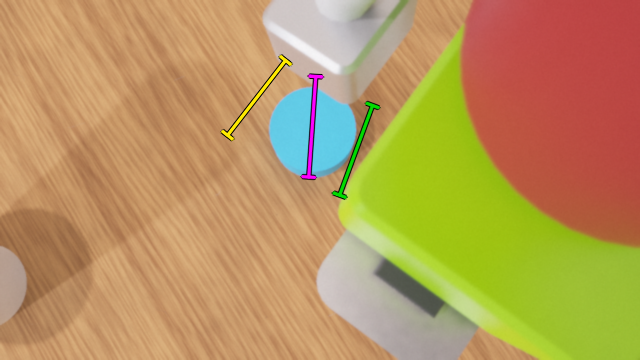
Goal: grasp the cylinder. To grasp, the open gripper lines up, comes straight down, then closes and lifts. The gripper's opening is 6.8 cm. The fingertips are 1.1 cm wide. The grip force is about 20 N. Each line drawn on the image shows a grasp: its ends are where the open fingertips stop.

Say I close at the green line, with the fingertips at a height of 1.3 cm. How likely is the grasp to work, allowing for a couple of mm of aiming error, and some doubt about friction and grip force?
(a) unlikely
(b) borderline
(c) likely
a
